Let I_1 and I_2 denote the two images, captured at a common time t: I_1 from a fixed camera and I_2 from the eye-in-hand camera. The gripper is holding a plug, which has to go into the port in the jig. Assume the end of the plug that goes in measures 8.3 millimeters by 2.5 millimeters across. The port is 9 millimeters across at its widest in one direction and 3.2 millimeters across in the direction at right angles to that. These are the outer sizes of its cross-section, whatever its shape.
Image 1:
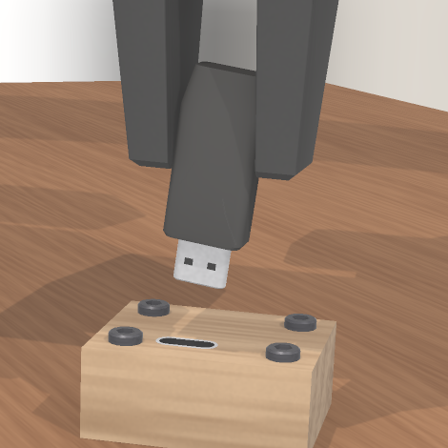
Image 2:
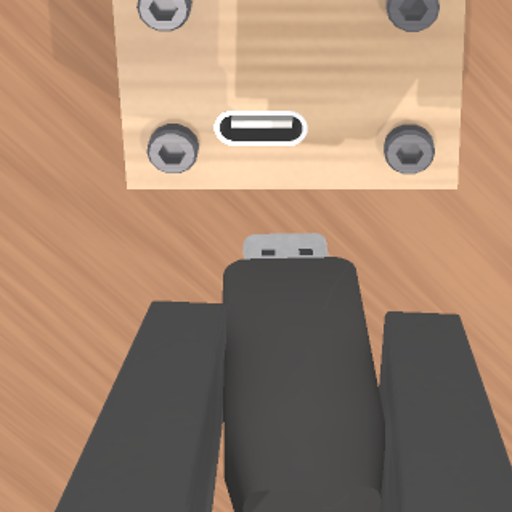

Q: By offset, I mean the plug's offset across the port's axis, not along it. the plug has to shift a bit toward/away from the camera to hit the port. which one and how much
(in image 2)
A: toward, 5.8 mm
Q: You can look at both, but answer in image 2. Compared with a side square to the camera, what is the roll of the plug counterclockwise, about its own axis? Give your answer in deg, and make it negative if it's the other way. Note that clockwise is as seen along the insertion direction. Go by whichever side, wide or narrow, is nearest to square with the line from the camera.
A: -7
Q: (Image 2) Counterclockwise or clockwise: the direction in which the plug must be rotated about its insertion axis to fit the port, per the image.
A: counterclockwise
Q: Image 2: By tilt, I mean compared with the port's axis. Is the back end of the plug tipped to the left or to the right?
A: right
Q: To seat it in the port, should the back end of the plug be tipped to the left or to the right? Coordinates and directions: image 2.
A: left
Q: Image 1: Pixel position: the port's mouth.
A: (186, 342)
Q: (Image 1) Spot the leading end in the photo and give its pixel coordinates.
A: (199, 282)
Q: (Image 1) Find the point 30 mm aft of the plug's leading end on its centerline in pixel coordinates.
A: (228, 90)
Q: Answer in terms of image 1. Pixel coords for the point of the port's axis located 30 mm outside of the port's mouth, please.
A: (193, 158)
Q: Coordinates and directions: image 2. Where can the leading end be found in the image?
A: (284, 242)
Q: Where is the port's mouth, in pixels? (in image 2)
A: (261, 128)
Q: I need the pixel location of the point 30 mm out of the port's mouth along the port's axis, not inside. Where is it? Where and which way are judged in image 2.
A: (235, 310)
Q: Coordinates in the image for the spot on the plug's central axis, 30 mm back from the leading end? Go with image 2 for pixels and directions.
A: (308, 483)
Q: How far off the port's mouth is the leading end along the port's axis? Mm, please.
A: 11.9 mm
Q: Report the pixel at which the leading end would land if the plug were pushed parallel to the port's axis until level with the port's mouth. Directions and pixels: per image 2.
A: (290, 177)
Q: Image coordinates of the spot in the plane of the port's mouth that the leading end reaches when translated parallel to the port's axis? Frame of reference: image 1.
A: (196, 356)
